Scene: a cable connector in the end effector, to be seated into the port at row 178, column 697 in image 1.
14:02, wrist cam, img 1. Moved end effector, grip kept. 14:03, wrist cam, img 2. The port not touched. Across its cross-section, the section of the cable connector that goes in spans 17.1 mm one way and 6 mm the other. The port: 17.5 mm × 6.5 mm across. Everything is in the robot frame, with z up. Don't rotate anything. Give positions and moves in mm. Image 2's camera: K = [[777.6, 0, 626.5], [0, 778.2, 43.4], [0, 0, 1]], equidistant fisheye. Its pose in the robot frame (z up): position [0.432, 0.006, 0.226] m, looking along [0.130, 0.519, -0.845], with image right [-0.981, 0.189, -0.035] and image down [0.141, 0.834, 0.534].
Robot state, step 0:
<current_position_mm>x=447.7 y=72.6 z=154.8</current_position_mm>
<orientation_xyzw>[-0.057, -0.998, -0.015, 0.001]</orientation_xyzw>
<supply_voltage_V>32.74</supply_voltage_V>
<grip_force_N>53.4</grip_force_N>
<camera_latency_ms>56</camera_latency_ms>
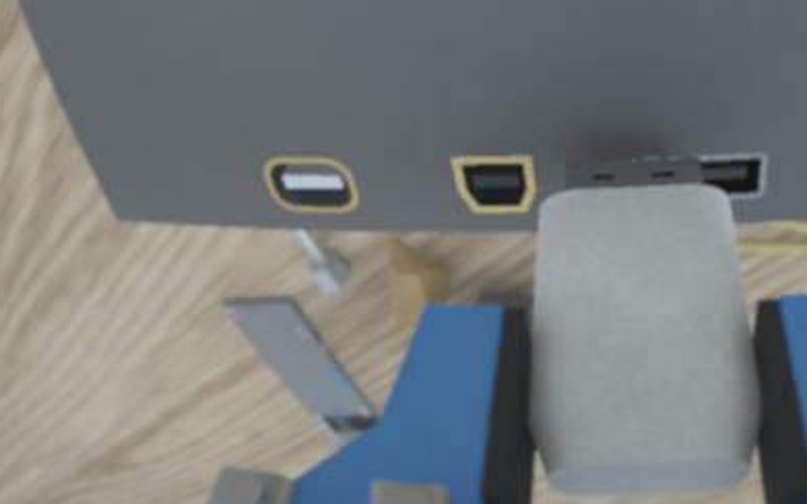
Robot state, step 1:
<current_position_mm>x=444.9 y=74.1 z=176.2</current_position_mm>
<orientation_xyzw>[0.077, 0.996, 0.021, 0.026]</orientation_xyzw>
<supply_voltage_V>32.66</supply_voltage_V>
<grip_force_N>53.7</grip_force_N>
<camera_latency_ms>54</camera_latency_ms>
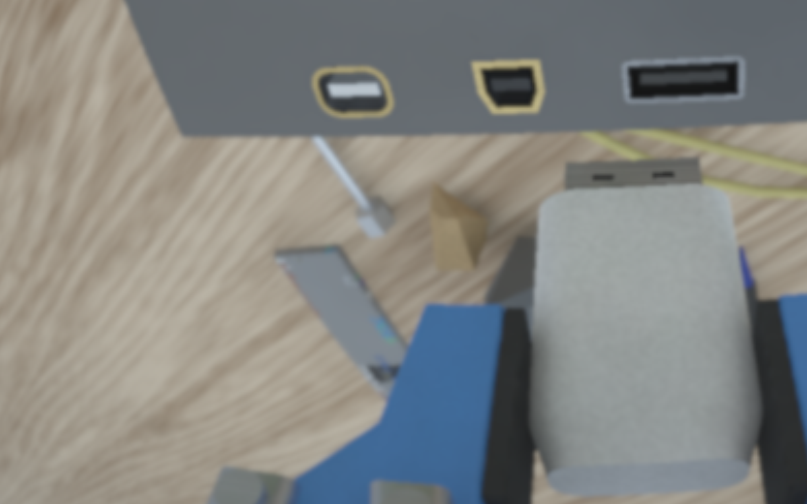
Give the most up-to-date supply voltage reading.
32.66 V
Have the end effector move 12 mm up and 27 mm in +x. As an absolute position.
x=471.9 y=74.1 z=188.2
